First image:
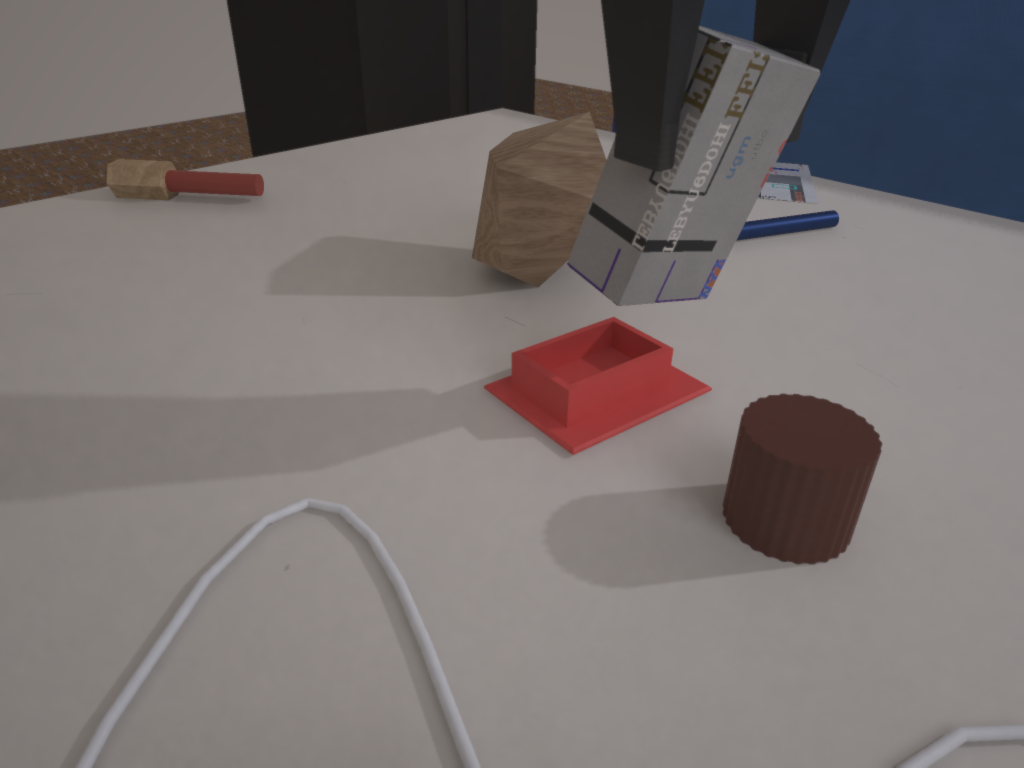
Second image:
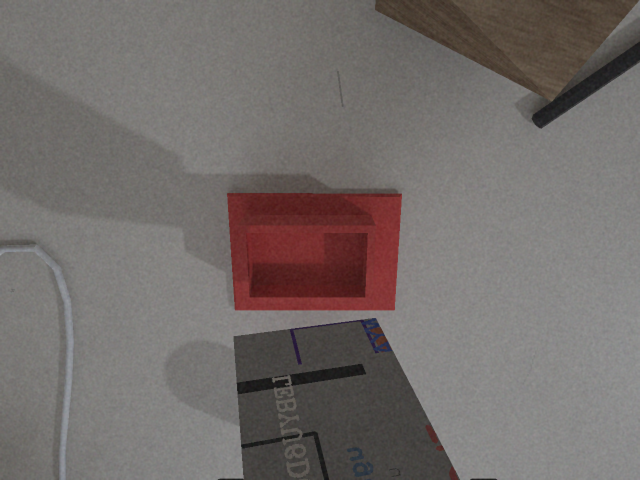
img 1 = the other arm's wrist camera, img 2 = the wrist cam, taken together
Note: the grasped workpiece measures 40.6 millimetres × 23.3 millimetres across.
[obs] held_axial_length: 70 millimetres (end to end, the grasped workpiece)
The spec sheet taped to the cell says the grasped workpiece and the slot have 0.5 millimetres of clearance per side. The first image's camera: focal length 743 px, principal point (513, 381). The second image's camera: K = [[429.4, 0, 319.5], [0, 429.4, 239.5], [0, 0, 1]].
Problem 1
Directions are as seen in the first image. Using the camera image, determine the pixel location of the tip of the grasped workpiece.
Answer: (638, 283)
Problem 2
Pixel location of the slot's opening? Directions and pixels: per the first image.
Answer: (593, 350)
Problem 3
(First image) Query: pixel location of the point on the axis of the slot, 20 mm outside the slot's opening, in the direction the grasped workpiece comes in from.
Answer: (597, 296)
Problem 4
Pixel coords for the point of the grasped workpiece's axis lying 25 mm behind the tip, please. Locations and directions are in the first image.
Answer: (672, 206)
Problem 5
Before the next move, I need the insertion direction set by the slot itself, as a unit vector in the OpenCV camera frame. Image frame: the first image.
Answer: [-0.02, 0.85, 0.52]
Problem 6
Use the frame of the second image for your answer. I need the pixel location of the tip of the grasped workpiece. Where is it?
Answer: (306, 356)
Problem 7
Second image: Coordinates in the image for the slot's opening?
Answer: (307, 266)
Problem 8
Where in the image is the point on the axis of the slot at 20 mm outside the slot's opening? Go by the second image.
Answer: (305, 290)
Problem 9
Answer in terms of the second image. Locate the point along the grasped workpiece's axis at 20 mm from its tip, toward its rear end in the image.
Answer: (321, 411)
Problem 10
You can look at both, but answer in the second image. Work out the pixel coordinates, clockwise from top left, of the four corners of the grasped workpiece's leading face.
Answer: (235, 336), (373, 318), (367, 373), (240, 393)
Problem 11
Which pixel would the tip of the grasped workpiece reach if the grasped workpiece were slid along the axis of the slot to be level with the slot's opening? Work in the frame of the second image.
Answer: (308, 308)
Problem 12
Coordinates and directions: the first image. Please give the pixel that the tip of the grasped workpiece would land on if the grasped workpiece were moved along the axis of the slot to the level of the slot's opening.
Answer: (628, 370)
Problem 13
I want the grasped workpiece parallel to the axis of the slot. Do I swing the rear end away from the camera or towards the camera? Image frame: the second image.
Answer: towards
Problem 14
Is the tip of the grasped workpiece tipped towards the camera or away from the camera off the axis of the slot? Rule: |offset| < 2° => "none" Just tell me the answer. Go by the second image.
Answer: towards
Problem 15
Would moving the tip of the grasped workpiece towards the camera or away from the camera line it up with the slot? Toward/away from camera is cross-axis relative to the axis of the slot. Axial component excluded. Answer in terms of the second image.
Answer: towards
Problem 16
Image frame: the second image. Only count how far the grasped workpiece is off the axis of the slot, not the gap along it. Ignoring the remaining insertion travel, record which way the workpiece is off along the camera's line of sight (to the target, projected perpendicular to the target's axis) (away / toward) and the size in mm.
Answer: Away, 16.3 mm
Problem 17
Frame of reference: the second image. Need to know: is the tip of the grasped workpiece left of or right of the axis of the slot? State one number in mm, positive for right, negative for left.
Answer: 1.4
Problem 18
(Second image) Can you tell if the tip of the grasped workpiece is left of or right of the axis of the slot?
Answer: right
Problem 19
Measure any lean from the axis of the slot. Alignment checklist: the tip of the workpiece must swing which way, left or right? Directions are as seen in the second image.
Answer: right
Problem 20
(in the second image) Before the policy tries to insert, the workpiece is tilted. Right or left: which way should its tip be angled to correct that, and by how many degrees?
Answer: Right, 13 degrees
